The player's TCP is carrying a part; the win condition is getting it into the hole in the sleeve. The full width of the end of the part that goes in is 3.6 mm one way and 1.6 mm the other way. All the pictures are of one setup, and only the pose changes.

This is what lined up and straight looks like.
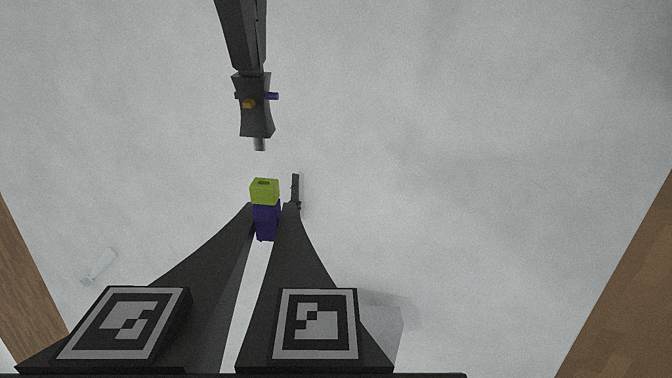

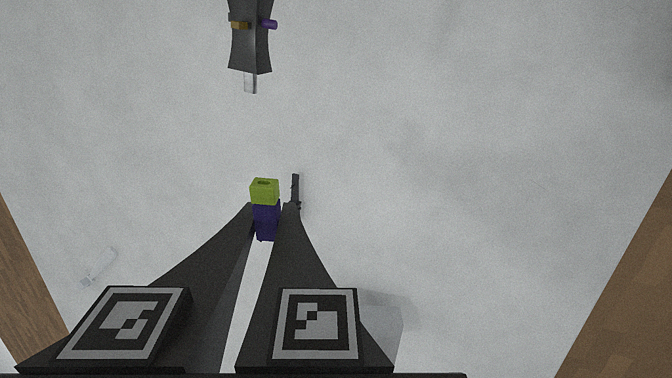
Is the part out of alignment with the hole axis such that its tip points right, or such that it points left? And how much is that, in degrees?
left, 7°
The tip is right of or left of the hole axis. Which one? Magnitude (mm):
left, 0.8 mm
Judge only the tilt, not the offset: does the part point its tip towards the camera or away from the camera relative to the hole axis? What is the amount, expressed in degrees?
towards, 2°
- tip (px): x=250, y=92
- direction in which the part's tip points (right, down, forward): [-0.14, 0.86, 0.50]

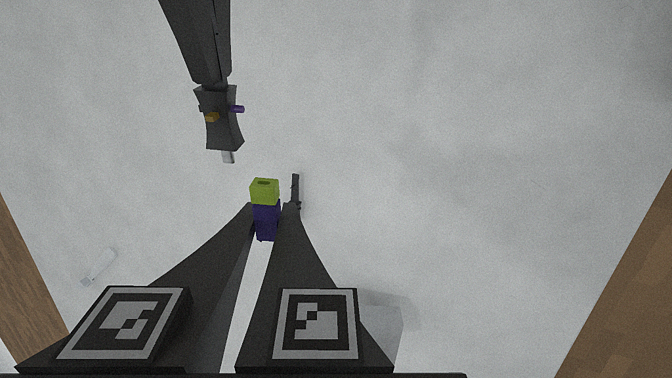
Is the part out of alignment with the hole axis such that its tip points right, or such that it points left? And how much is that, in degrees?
0°
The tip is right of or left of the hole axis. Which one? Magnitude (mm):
left, 9.2 mm
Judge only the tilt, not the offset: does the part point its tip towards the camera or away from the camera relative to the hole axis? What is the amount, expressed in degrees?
0°
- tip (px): x=229, y=162
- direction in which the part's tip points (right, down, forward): [-0.04, 0.83, 0.56]

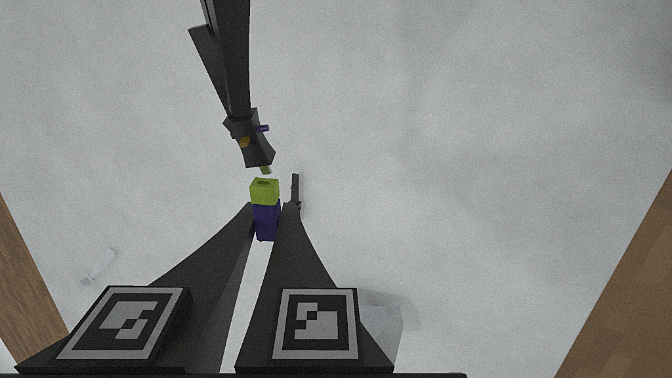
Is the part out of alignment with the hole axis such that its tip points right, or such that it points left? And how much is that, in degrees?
right, 16°
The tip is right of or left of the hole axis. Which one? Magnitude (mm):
right, 1.4 mm
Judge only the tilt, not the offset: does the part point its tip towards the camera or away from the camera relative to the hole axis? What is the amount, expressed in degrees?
away, 5°
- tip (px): x=267, y=172
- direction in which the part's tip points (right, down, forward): [0.21, 0.72, 0.66]

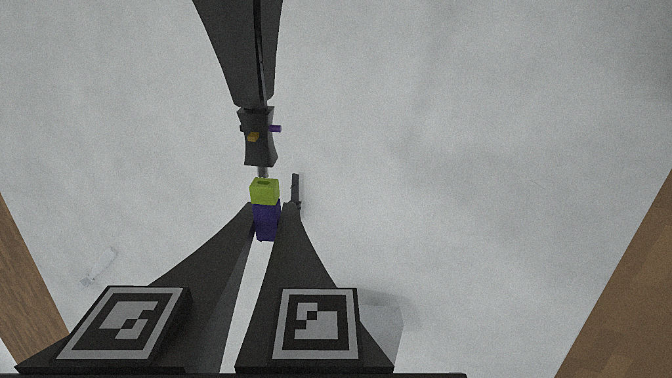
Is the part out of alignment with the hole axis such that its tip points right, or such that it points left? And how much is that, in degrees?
0°
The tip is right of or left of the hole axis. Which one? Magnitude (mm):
0.0 mm
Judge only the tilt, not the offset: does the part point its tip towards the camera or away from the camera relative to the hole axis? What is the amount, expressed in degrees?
0°
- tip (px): x=263, y=176
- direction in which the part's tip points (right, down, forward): [-0.04, 0.83, 0.56]

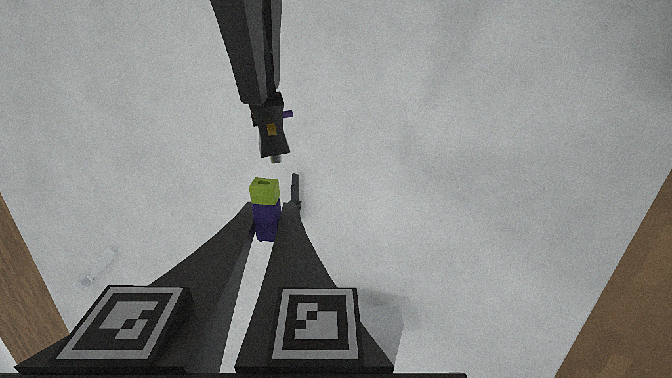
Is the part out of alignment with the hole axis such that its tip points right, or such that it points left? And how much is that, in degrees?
right, 4°
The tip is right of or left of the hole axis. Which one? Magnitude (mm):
right, 4.5 mm
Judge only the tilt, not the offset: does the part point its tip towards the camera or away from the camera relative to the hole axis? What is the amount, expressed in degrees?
away, 13°
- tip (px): x=276, y=161
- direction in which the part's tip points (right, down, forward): [-0.01, 0.68, 0.73]

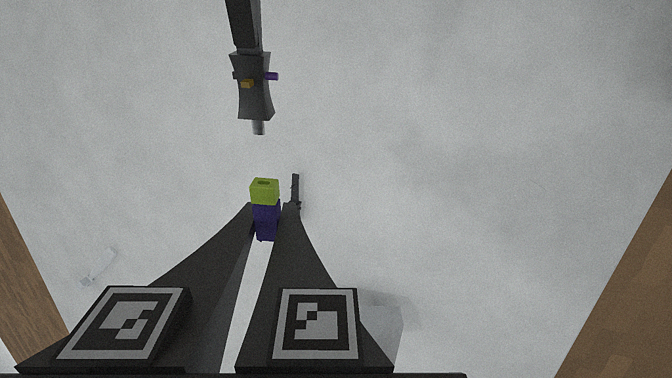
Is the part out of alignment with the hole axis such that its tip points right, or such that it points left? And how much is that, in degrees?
0°
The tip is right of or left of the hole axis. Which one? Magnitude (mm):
right, 0.2 mm
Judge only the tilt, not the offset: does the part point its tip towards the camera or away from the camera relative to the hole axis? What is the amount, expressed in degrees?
0°
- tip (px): x=259, y=133
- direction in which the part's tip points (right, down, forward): [-0.04, 0.83, 0.56]
